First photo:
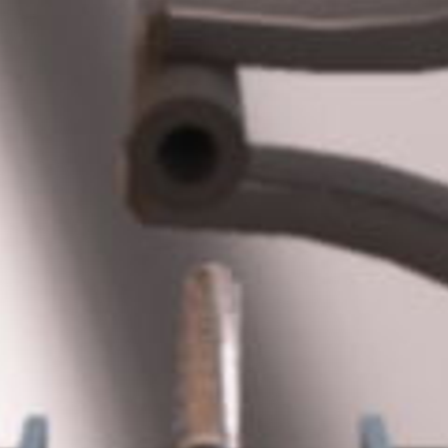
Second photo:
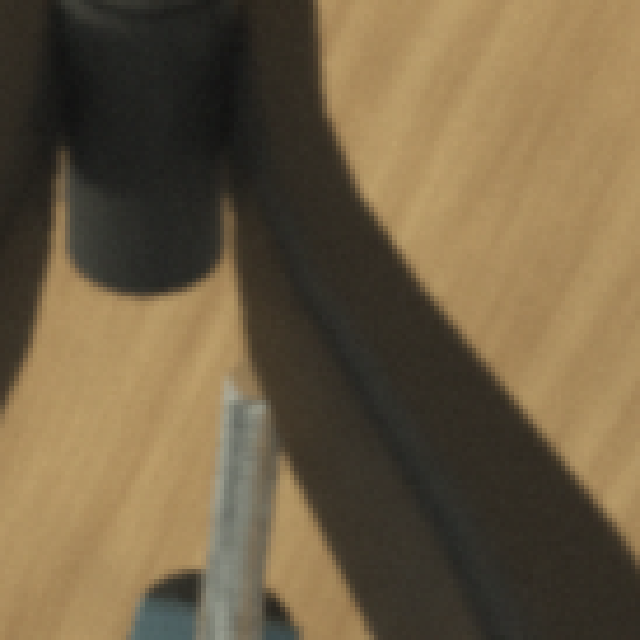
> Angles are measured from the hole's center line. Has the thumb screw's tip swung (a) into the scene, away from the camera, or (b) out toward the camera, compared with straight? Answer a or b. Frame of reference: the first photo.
a

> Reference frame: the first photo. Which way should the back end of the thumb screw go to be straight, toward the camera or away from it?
Away from the camera, by 3°.

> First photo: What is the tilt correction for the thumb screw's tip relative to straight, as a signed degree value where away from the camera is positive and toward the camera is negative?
-3°

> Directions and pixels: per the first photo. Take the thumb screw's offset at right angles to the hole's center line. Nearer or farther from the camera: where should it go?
nearer

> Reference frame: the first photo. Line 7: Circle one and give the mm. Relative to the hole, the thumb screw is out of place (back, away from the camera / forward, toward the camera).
Back, away from the camera, 9 mm

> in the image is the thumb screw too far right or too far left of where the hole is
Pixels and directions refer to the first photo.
too far right

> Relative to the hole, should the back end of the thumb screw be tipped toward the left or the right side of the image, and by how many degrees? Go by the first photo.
Toward the right side, 2 degrees

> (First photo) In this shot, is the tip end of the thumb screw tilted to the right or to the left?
It's tilted to the right.

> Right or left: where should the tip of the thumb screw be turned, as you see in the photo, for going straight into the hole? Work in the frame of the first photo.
left
